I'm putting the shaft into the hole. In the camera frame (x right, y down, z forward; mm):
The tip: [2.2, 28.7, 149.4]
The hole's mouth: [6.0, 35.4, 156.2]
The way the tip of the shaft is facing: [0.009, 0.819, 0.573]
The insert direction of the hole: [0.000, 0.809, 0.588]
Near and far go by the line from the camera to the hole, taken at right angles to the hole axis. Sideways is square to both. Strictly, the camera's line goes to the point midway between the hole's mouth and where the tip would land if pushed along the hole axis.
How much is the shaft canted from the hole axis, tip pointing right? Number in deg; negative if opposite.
1
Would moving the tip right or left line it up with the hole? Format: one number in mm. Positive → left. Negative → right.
-3.8
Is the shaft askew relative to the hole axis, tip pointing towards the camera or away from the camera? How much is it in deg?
towards, 1 deg
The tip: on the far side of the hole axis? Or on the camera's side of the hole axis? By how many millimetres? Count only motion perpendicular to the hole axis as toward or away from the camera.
camera's side, 1.7 mm
